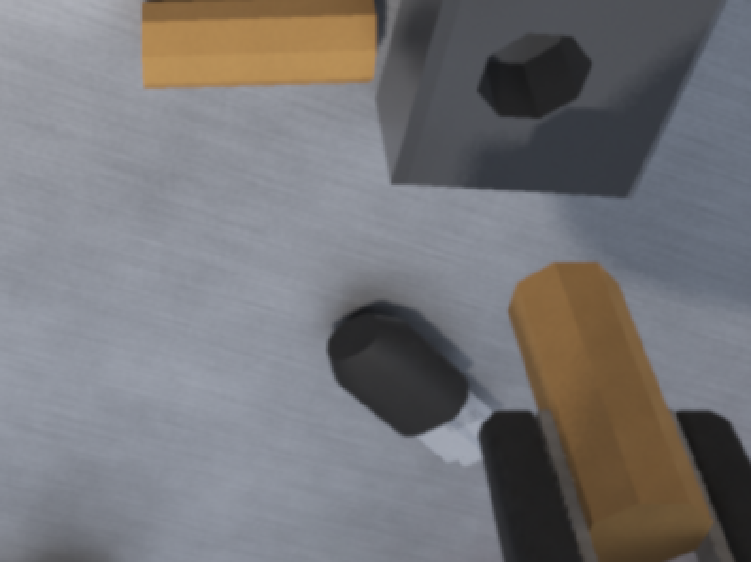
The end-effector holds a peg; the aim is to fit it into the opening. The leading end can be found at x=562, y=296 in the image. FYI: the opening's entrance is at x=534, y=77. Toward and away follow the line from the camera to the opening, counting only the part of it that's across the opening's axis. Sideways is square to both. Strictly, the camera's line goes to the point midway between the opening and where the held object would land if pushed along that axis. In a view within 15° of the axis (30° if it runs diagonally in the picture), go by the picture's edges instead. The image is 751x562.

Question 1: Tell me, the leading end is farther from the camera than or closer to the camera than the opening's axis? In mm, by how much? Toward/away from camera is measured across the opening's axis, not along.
6.9 mm farther
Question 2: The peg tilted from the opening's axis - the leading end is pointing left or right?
Left
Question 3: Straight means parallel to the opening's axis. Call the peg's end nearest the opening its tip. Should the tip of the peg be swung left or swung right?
It should be swung right.
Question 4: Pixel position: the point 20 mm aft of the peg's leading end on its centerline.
x=610, y=434
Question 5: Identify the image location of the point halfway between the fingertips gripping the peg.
x=600, y=419
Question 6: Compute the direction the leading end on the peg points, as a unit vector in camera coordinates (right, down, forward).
[0.00, -0.72, 0.70]
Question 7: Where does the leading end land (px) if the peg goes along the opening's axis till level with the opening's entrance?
x=512, y=125
